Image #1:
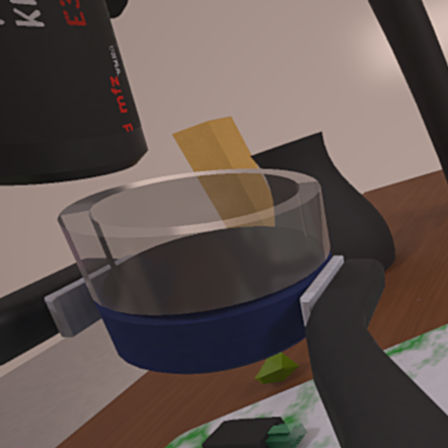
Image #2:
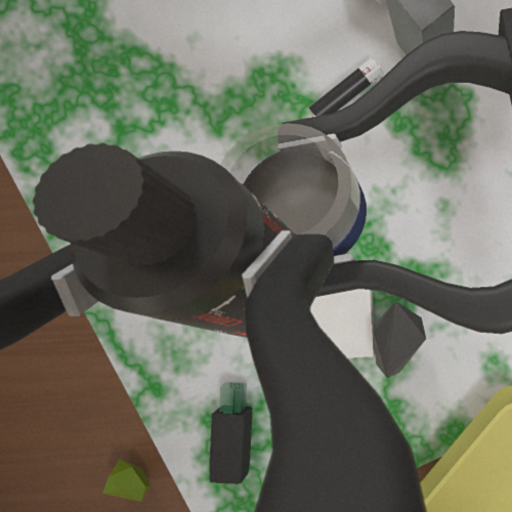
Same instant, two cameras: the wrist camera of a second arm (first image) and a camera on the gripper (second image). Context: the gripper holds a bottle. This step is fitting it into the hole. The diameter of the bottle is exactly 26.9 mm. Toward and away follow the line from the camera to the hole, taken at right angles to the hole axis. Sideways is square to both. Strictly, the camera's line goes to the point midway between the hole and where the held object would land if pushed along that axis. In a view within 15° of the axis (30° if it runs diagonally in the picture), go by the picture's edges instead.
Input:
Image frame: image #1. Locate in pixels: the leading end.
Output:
x=56, y=166
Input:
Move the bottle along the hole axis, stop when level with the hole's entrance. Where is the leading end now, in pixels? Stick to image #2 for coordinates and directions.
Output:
x=271, y=286
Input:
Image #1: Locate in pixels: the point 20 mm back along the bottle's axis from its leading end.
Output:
x=4, y=35
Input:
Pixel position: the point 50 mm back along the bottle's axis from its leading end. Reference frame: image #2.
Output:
x=117, y=205
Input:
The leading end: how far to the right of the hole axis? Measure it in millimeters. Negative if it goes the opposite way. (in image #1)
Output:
-18
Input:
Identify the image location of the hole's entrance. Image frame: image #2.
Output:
x=282, y=185
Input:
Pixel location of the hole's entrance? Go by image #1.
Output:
x=203, y=195
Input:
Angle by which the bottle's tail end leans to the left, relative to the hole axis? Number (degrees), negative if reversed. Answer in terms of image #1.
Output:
-1
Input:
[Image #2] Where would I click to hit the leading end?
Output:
x=266, y=283
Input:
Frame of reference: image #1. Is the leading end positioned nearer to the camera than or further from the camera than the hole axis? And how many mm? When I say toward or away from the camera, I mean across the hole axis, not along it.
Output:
further, 21 mm
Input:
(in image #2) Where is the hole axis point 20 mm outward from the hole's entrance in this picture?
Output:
x=248, y=150
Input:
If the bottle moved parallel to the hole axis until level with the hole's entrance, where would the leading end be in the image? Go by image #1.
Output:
x=64, y=185
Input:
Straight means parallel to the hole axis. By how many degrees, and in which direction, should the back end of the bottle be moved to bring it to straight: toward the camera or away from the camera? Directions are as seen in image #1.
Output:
2°, away from the camera
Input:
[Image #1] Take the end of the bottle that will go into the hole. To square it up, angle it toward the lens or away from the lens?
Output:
Toward the lens
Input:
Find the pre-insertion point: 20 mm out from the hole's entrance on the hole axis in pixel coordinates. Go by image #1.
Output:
x=166, y=63
